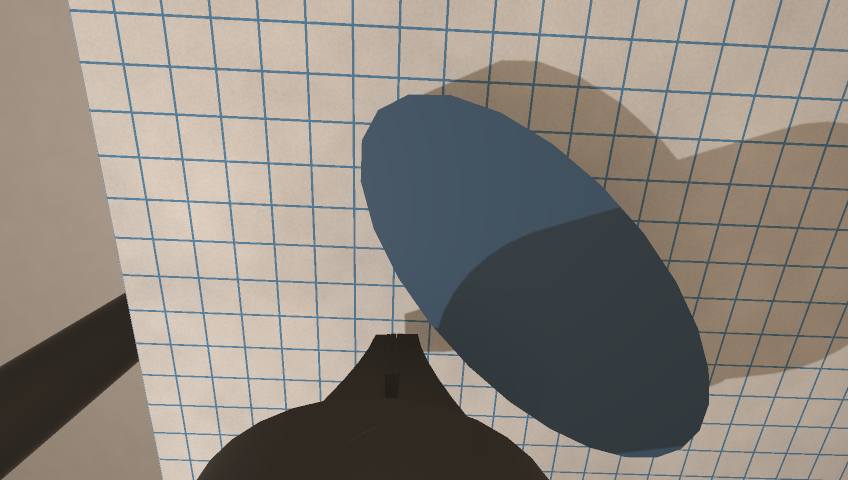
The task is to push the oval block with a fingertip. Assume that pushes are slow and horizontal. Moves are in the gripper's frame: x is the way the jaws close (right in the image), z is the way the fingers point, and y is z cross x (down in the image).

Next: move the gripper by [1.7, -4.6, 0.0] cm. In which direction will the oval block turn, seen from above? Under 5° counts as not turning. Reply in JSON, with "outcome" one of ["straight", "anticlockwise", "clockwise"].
{"outcome": "clockwise"}

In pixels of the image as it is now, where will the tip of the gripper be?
[442, 239]

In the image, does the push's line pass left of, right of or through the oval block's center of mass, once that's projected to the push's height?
Left of it

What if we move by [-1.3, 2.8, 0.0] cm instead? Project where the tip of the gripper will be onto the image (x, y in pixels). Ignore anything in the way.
[367, 412]
